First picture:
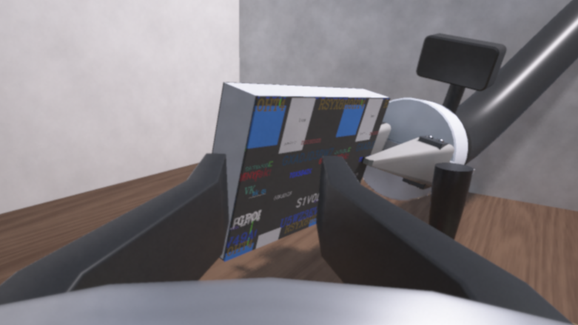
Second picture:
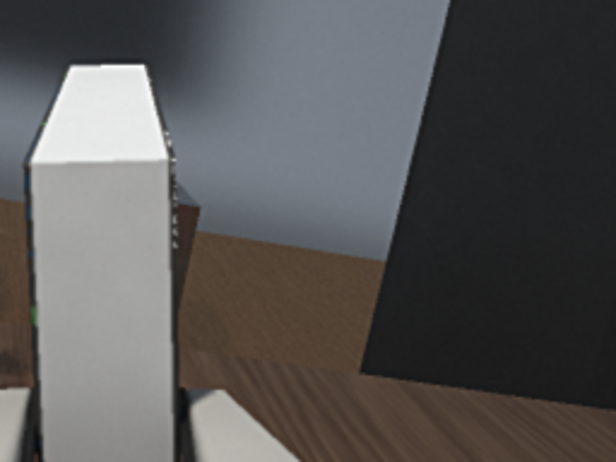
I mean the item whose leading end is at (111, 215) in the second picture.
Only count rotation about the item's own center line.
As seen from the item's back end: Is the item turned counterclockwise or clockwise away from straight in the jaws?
counterclockwise
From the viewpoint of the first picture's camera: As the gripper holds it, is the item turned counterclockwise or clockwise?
clockwise
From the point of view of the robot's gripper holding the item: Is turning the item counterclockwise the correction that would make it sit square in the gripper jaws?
no
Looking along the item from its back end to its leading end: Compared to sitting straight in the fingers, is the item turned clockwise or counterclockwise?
counterclockwise
